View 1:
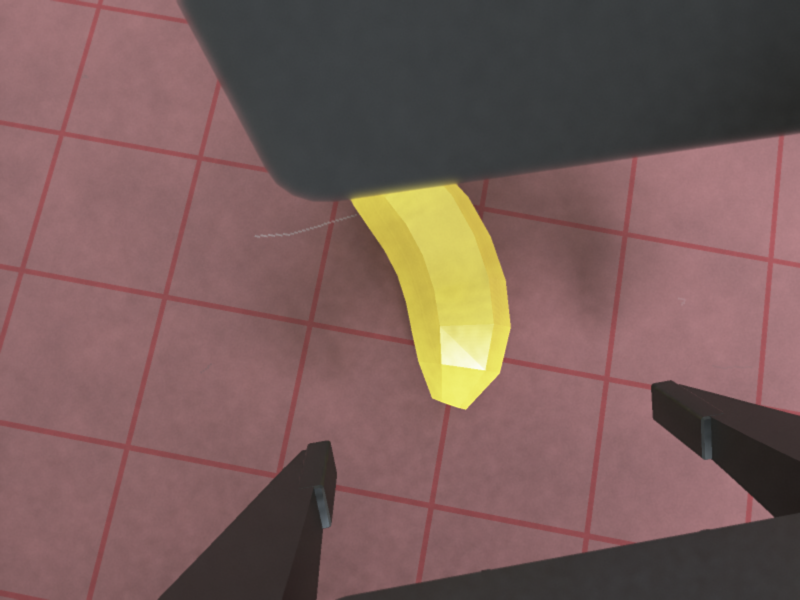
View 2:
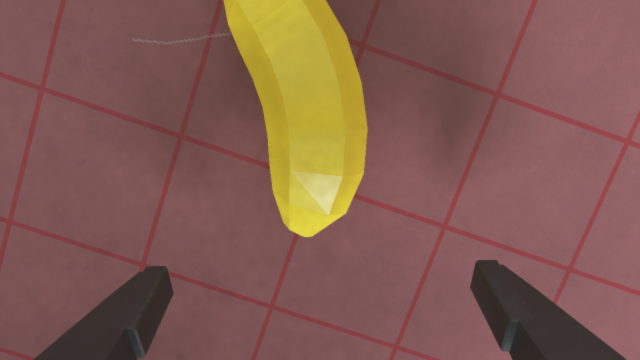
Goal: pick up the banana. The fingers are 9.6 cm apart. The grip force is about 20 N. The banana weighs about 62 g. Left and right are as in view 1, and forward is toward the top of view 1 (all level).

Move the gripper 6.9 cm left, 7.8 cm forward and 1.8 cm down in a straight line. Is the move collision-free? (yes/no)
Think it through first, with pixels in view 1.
Path of the gripper's tip: (493, 429) to (282, 197)
Height above the table: 3.7 cm to 1.9 cm
After 7.0 cm, a finger hits the banana at (489, 258).
Answer: no
